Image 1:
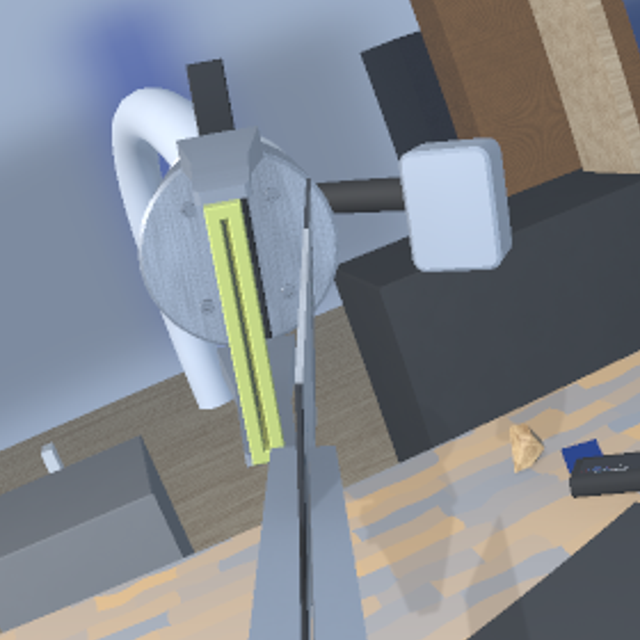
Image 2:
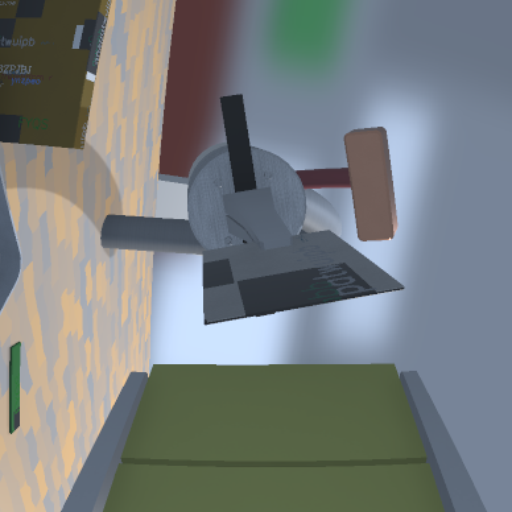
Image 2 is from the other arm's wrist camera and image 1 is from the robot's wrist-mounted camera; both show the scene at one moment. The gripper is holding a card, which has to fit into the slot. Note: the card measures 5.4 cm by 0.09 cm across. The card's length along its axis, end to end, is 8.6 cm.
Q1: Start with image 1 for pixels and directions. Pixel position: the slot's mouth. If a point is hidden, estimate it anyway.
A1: (247, 340)

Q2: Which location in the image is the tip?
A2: (311, 303)

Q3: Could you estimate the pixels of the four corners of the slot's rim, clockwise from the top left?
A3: (222, 225), (228, 224), (270, 446), (264, 447)

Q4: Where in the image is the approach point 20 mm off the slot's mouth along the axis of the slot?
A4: (250, 368)

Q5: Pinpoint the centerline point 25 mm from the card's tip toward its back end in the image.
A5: (310, 356)

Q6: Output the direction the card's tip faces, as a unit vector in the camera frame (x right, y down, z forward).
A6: [0.06, -0.48, 0.88]

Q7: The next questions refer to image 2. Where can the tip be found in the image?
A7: (307, 305)

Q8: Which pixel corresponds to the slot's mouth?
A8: (273, 377)

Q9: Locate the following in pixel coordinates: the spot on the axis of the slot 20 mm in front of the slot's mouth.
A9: (273, 338)

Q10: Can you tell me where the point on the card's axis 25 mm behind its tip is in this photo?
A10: (291, 279)

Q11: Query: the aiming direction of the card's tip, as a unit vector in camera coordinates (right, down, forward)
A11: [0.11, 0.36, -0.93]

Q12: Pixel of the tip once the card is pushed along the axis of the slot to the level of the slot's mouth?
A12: (309, 325)

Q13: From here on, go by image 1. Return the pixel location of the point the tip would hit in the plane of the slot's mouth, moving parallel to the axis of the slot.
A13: (306, 291)

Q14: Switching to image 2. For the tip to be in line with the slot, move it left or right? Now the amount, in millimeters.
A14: 9.6 mm left

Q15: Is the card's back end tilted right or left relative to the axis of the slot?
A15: Left

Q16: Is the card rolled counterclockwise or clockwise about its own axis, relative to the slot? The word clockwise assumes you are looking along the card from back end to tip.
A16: Clockwise

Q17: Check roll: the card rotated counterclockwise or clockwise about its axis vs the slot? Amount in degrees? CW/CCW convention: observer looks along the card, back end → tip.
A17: 7° clockwise

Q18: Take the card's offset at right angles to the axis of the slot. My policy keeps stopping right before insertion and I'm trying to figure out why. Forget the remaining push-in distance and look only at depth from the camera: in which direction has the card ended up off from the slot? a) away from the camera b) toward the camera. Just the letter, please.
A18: b

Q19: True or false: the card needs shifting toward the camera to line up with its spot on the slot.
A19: False

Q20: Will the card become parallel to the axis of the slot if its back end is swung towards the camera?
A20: Yes

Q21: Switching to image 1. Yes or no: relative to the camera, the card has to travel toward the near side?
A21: No

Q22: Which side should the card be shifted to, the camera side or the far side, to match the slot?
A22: The far side, 7.8 mm.
